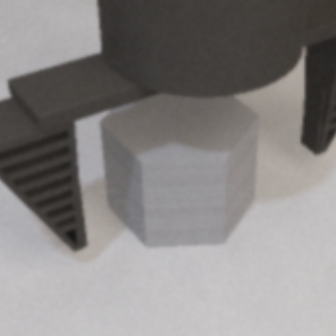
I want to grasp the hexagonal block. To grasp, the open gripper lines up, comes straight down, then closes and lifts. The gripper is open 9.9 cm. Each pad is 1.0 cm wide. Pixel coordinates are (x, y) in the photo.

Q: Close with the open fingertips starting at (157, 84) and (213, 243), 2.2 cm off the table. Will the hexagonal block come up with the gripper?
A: Yes
